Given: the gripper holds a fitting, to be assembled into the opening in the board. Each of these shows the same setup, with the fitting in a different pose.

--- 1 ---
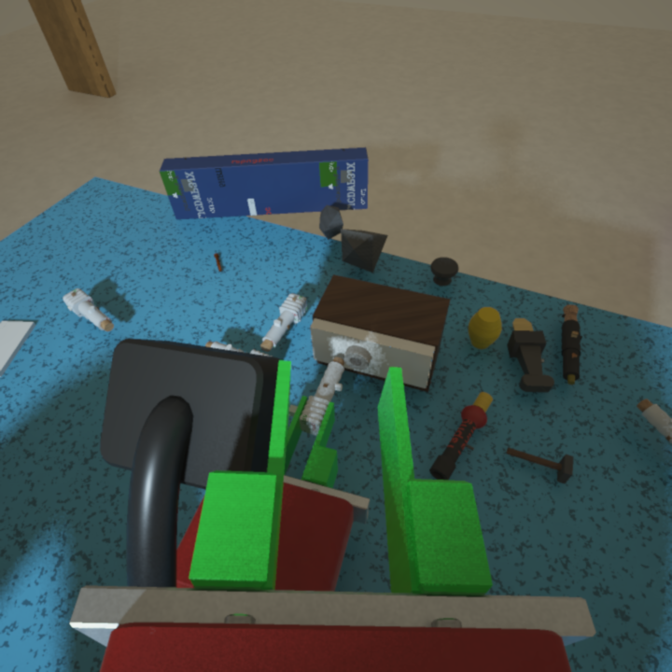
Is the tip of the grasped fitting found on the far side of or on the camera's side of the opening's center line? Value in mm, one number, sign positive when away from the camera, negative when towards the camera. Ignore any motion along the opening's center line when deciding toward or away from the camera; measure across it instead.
5

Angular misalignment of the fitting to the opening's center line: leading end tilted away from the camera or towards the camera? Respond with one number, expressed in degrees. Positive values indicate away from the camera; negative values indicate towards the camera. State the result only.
0

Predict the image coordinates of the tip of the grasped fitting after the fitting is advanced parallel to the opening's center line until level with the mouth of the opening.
(339, 359)

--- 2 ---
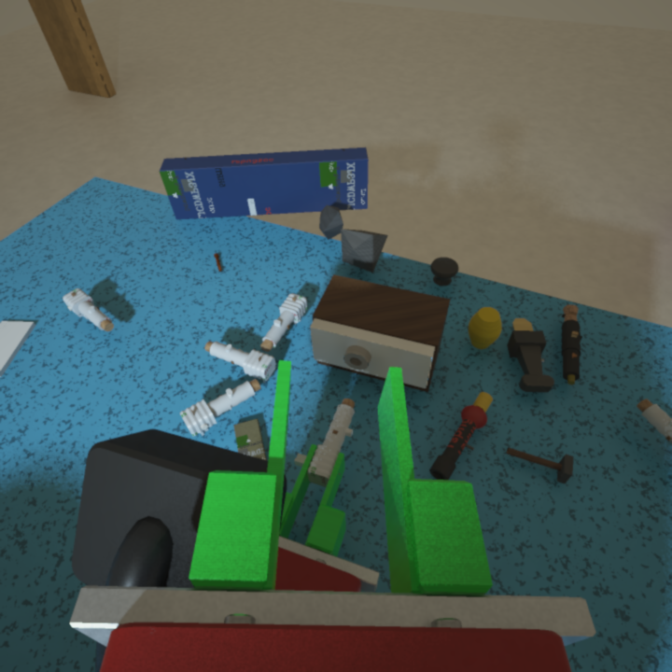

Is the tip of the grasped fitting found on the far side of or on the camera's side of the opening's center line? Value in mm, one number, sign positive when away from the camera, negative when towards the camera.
2

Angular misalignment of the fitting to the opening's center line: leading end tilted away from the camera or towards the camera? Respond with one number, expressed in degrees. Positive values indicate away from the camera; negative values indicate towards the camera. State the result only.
0

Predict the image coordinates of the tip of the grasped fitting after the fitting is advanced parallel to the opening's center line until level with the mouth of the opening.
(362, 366)

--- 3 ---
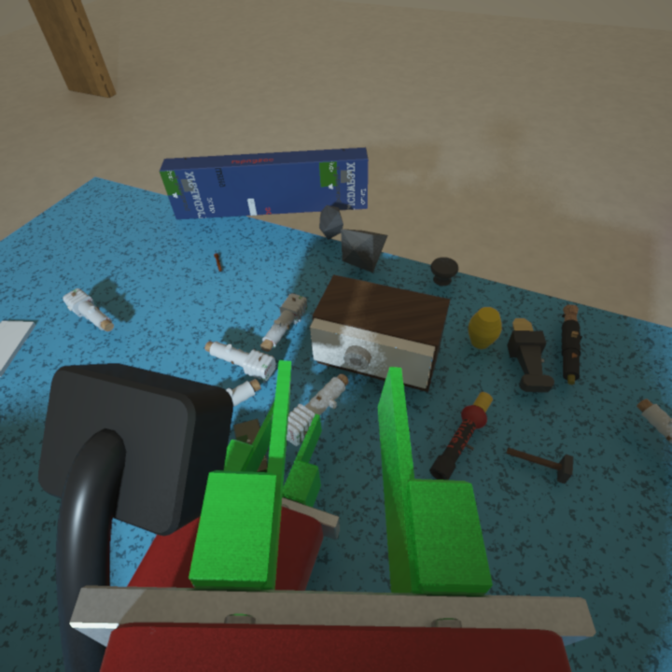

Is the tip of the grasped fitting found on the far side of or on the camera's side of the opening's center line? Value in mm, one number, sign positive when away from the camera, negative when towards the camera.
3

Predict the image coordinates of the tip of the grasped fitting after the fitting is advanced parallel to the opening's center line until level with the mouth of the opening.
(350, 362)

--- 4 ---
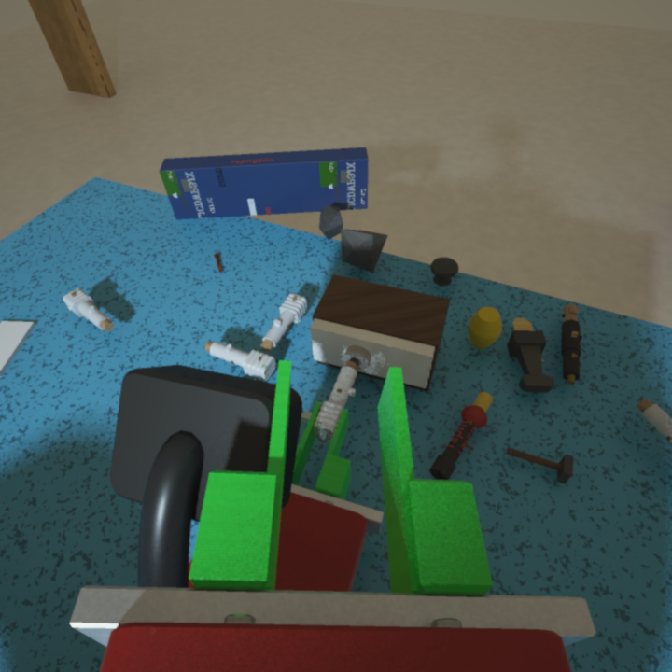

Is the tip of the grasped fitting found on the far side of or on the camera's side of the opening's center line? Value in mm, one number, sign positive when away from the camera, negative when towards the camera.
1

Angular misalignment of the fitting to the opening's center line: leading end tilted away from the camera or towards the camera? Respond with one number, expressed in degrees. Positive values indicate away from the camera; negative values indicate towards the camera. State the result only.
0

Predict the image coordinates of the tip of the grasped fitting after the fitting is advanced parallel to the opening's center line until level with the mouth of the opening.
(353, 361)

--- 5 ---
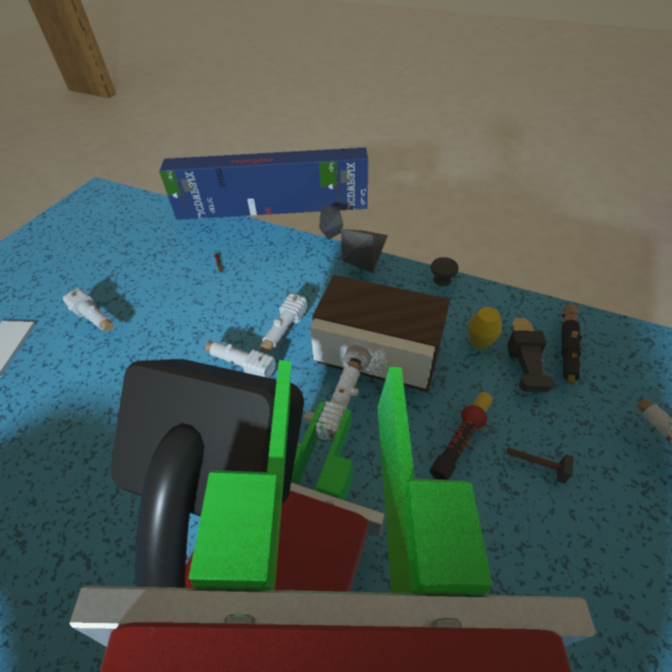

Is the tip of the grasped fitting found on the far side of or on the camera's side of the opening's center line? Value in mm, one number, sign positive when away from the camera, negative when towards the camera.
0

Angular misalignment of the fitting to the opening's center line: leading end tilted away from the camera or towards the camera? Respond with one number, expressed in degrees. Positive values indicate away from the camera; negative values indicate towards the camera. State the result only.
0

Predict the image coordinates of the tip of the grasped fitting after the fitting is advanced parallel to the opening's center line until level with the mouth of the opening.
(355, 361)

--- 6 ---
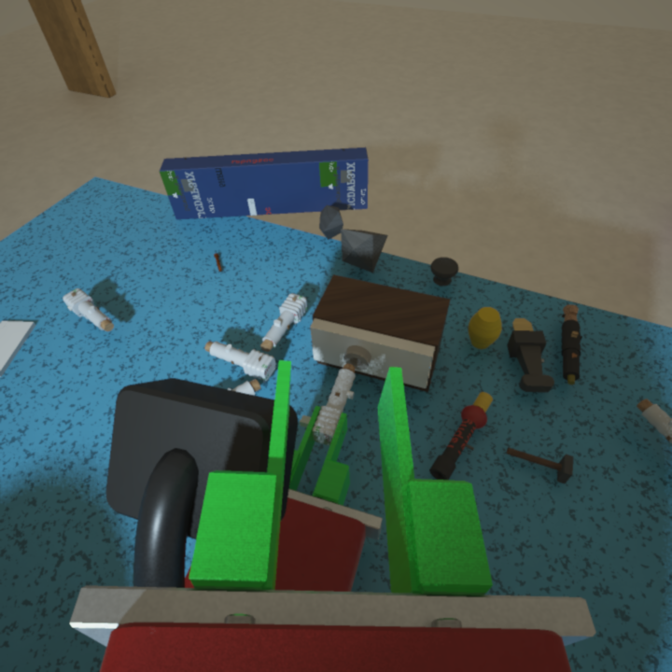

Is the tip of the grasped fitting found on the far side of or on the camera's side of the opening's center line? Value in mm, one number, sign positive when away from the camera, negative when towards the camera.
1

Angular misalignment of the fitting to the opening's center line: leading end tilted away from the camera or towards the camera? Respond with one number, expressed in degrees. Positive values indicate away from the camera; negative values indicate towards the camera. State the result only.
-1

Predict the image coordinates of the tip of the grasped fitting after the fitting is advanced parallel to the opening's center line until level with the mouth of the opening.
(352, 361)

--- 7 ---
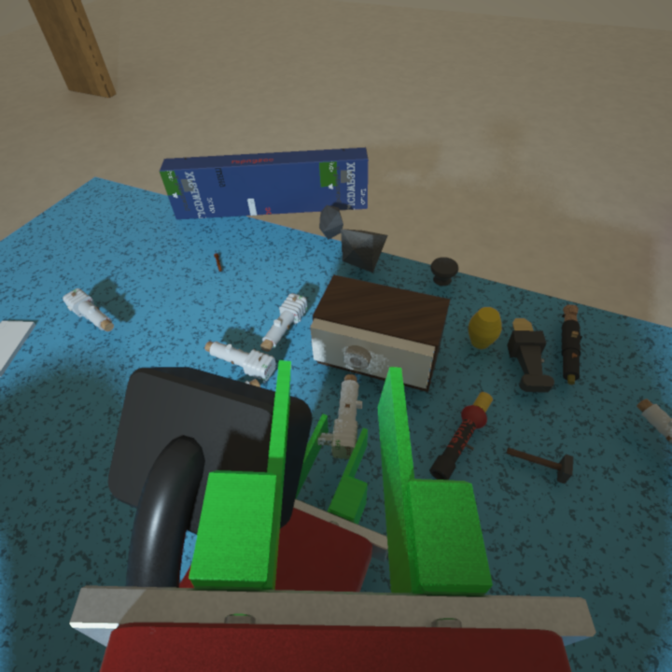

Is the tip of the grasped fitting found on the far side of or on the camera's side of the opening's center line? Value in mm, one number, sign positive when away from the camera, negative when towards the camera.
1

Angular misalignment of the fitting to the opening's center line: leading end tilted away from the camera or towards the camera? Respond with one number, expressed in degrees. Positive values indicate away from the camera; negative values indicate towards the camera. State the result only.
6

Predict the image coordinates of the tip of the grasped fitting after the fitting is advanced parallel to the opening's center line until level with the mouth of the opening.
(356, 363)

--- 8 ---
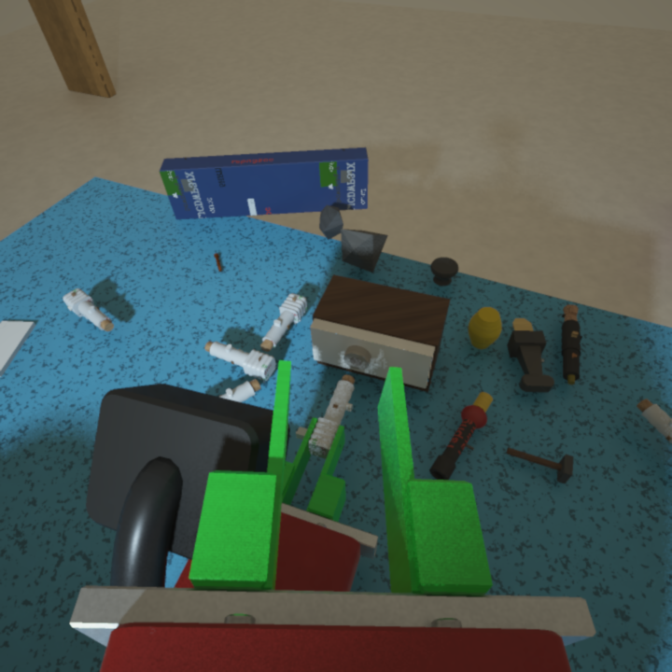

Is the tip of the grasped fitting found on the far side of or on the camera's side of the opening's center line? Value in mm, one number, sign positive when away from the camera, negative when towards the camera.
0

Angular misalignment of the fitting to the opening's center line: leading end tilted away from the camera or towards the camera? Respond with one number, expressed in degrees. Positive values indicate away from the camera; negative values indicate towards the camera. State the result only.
0

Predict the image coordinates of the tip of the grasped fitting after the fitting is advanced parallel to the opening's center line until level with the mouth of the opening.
(355, 361)
